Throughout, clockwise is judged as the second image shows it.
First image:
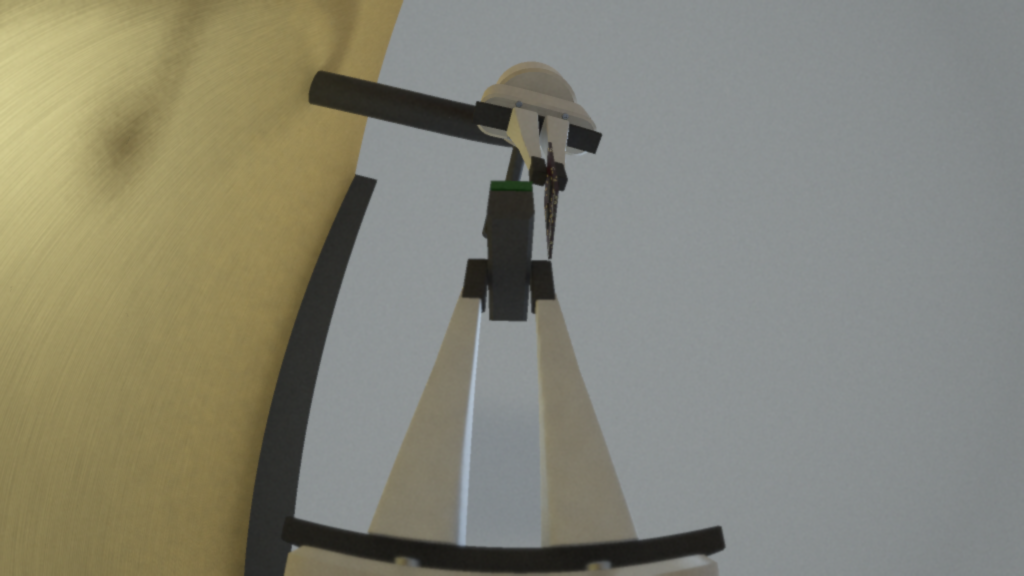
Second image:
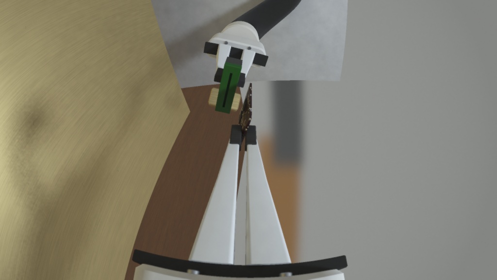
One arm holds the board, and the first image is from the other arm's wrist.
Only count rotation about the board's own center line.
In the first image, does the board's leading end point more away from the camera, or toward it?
toward
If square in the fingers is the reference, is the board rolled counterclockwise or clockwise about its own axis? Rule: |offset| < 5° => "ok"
clockwise
